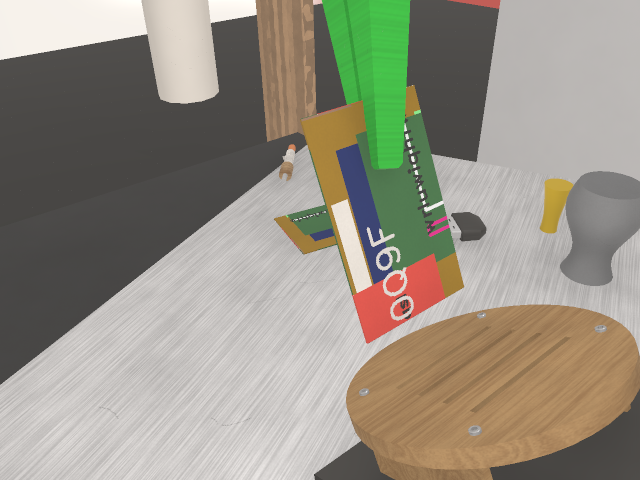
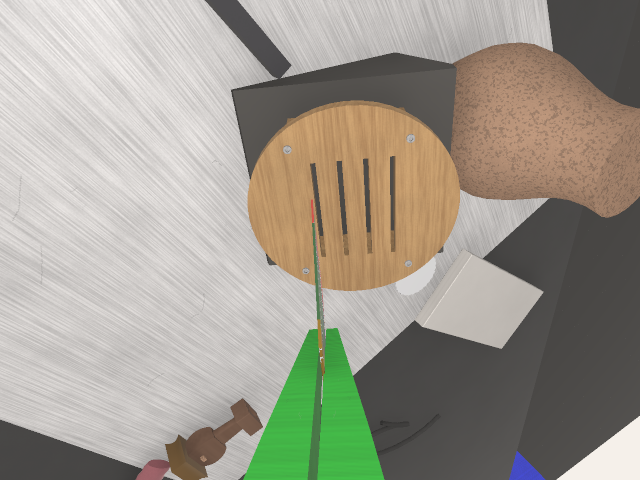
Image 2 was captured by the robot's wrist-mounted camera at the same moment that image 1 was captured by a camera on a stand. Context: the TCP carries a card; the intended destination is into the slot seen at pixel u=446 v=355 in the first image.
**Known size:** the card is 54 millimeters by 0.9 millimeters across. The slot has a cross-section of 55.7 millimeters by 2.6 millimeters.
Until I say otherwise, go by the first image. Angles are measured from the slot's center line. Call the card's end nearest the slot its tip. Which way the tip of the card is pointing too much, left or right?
It points too much to the left.

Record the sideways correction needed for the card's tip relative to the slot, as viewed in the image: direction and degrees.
Right, 1.9°
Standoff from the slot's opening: 22 mm
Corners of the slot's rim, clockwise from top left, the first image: [395, 387], [487, 326], [491, 326], [399, 389]
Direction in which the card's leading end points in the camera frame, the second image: [-0.04, -0.56, 0.83]
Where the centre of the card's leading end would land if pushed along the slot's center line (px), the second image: [317, 224]

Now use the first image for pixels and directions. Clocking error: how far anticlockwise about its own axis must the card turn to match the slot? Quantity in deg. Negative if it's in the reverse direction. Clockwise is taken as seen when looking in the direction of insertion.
1.0

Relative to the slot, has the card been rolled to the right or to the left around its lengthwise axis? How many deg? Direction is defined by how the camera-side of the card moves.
Left, 1.0°
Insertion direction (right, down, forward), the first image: [0.31, 0.93, 0.17]
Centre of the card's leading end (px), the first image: [418, 313]
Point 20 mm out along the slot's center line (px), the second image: [317, 235]

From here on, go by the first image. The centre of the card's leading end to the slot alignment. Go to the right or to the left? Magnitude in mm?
Right, 6 mm

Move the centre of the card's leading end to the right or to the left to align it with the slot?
Right
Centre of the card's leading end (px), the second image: [317, 248]
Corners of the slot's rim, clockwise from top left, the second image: [309, 163], [315, 163], [326, 256], [321, 257]
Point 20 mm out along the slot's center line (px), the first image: [432, 311]

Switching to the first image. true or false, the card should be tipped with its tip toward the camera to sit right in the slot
true
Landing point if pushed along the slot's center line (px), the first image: [433, 362]

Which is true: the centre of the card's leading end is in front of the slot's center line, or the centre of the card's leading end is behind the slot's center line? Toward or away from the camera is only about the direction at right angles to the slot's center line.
In front
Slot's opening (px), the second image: [318, 213]
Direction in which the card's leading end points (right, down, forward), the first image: [0.28, 0.93, 0.22]
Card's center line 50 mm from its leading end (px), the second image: [322, 323]

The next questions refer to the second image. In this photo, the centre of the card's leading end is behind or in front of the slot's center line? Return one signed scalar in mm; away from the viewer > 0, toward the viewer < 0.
7

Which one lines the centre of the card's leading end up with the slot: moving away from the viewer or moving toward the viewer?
Toward

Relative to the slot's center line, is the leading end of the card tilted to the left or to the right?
Left

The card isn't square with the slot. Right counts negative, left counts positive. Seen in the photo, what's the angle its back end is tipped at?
-3.2°
